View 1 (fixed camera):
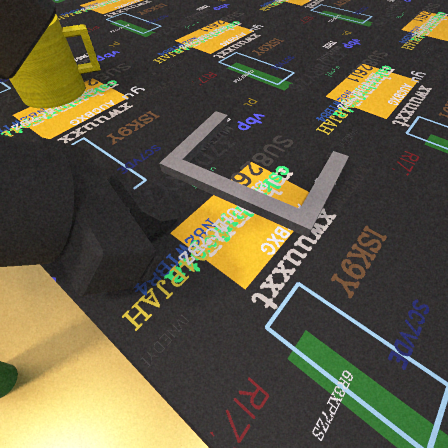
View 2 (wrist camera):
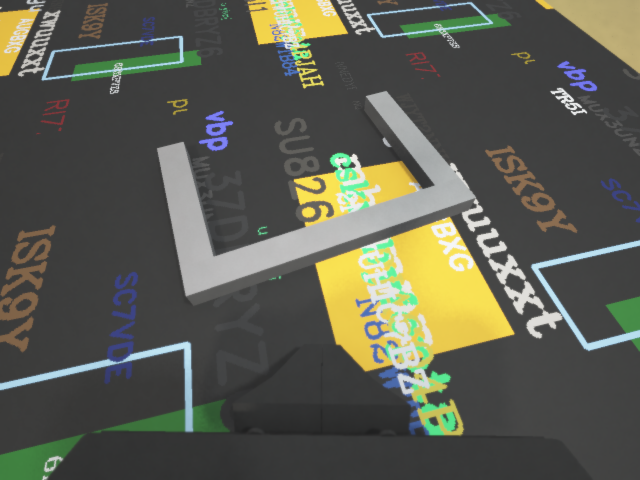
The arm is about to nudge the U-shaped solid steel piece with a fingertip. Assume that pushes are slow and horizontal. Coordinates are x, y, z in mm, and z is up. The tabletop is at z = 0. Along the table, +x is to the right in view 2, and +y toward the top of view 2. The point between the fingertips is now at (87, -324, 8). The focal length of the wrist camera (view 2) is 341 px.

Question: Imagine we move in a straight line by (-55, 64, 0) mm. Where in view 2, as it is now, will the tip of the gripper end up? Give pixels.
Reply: (219, 229)

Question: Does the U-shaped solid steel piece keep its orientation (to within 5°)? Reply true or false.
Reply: false
